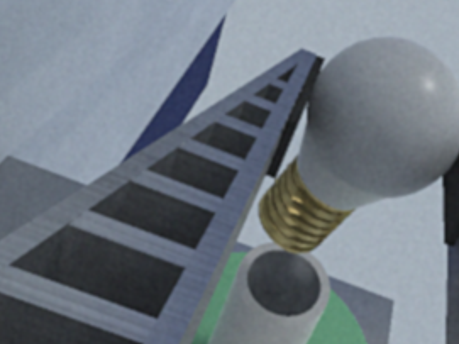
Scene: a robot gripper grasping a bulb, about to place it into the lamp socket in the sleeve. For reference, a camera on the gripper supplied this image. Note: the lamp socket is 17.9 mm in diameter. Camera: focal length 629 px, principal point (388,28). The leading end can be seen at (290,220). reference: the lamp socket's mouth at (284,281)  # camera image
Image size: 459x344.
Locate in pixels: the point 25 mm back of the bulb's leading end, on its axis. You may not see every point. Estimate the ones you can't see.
(354,151)

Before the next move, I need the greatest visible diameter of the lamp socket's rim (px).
76

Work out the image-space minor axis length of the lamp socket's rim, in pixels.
64

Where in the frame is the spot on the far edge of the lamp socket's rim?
(296,253)

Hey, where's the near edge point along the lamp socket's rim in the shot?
(271,312)

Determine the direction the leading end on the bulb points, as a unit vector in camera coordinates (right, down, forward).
[-0.58, 0.69, 0.42]

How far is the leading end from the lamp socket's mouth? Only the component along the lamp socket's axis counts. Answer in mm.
19.1 mm

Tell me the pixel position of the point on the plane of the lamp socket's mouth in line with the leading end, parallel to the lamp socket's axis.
(266,275)
